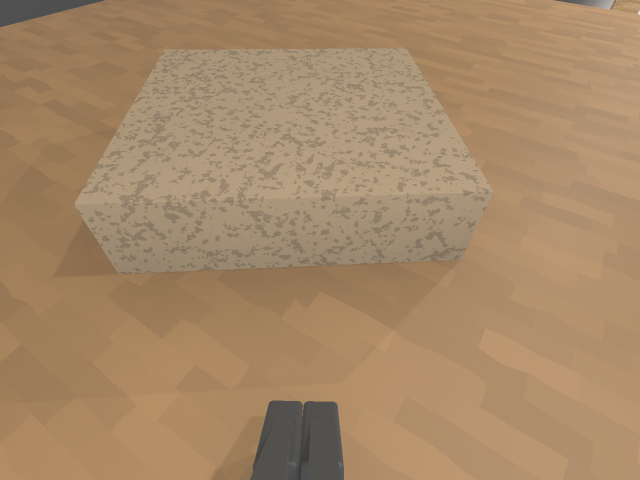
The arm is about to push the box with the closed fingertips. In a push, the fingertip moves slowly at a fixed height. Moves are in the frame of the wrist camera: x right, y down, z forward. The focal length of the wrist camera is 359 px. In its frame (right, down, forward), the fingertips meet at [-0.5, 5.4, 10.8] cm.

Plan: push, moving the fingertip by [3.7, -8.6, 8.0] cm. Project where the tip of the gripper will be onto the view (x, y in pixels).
[380, 178]

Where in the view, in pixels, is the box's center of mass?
[290, 139]

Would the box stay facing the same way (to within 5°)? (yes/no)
no
